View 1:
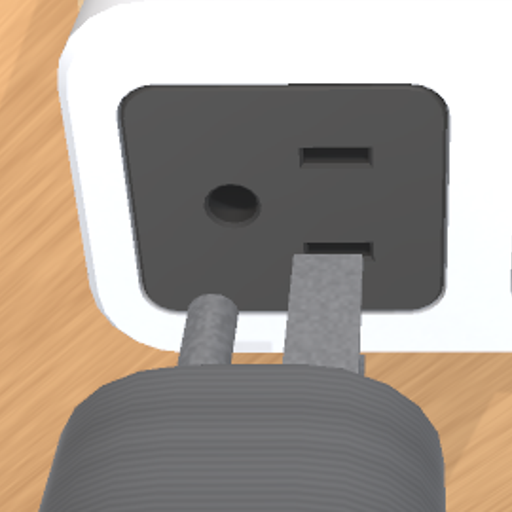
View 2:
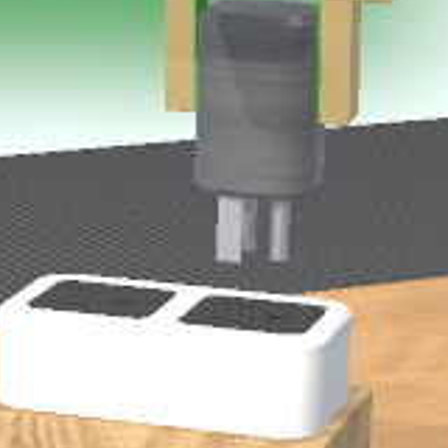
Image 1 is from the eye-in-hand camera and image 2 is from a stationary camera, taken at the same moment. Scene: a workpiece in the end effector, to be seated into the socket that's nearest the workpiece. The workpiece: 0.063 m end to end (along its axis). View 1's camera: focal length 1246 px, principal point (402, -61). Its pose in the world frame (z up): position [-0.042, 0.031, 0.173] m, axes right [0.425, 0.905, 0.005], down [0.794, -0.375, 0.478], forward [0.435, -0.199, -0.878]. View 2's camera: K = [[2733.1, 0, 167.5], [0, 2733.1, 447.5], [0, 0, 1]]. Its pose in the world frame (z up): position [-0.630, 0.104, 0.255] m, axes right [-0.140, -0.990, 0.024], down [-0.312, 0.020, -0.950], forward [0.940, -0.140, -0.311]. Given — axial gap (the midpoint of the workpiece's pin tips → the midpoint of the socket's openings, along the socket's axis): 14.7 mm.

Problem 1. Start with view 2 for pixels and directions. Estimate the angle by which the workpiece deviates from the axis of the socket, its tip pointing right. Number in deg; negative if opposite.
0
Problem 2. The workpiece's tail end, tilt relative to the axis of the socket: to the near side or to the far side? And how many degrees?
0 degrees
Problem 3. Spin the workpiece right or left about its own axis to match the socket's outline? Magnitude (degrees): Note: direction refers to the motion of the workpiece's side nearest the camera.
0 degrees
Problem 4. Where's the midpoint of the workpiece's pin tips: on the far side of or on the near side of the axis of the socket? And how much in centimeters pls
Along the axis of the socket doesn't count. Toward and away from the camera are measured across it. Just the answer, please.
0.0 cm
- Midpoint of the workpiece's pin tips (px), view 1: (276, 308)
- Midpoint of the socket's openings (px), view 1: (288, 206)
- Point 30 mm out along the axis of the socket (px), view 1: (261, 444)
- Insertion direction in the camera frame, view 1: [-0.01, -0.48, 0.88]
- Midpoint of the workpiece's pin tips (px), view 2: (255, 258)
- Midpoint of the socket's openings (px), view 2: (253, 314)
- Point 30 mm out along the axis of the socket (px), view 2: (257, 198)
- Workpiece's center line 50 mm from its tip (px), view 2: (262, 61)
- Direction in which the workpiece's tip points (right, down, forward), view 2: [-0.02, 0.95, 0.31]
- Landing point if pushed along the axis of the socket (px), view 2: (253, 314)
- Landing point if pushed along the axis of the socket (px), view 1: (288, 205)
